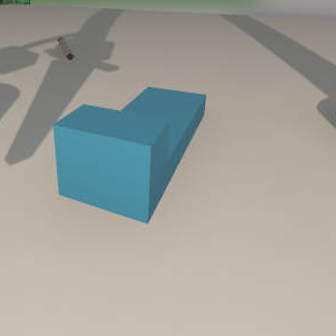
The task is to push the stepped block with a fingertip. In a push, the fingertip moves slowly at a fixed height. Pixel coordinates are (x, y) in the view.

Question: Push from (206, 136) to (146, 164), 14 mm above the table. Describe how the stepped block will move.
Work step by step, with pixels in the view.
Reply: In the view, it goes mostly left.
The center of mass is at (141, 135).
The push's line passes below the center of mass.
Pushing left, below the center of mass, turns it clockwise.
Answer: It slides, and turns clockwise by about 15° (seen from above).
